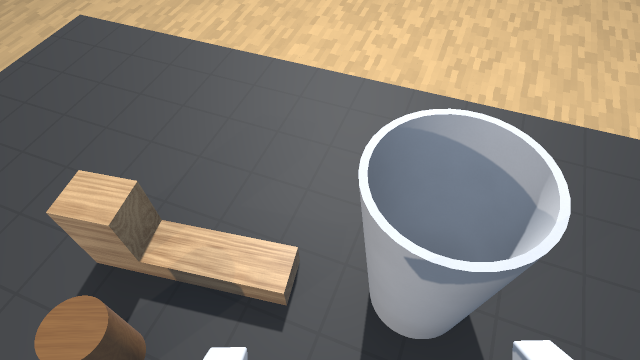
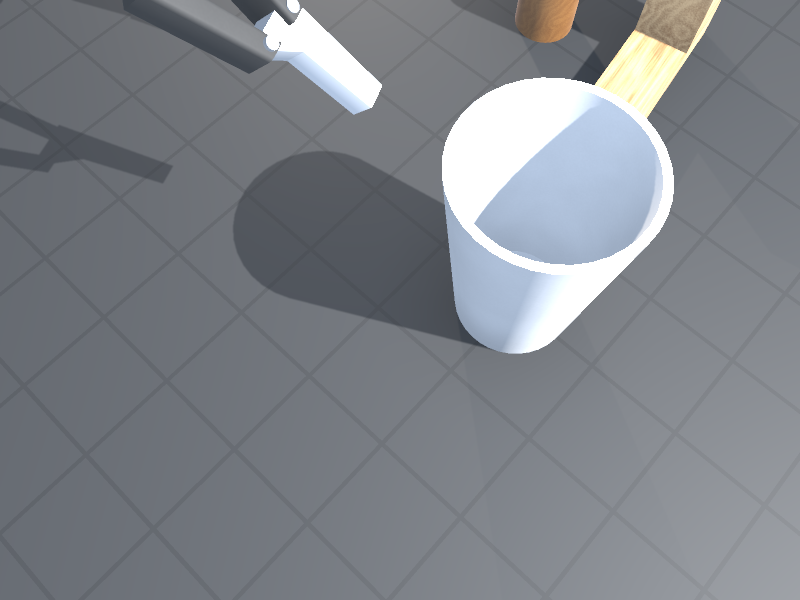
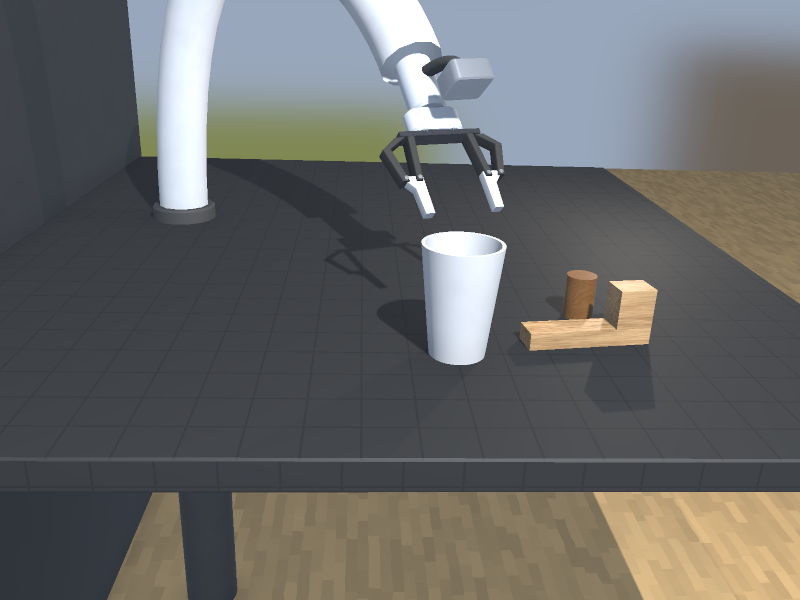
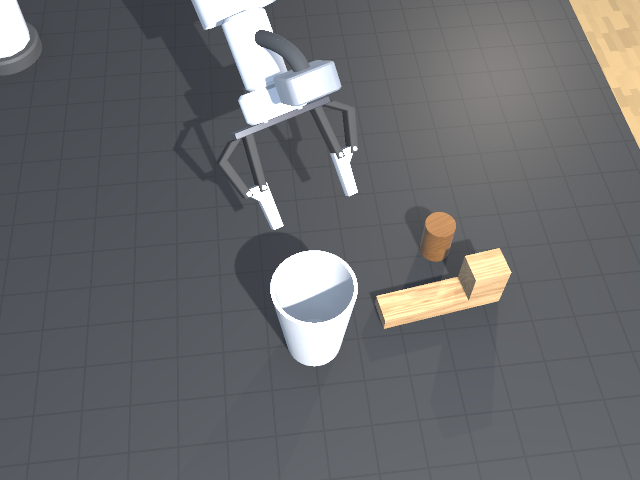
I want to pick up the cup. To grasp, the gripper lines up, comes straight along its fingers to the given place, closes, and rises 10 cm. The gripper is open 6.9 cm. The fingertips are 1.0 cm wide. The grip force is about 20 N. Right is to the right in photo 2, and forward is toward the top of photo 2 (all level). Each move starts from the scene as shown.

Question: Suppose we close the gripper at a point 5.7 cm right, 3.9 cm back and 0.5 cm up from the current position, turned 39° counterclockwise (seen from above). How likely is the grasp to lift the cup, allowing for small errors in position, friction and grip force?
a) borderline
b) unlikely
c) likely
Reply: b

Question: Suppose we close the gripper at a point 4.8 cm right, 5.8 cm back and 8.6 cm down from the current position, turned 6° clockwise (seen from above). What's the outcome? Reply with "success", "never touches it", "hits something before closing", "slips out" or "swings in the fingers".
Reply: success
